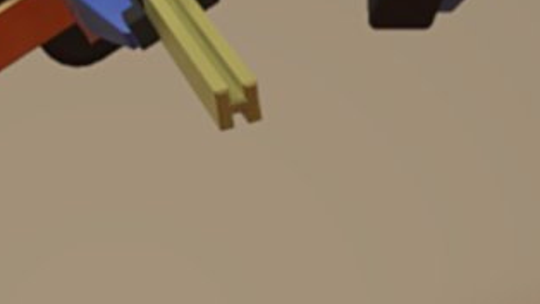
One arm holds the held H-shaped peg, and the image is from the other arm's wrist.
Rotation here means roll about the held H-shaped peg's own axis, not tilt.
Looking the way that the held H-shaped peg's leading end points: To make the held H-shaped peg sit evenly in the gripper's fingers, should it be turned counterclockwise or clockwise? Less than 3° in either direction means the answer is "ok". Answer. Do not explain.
Clockwise
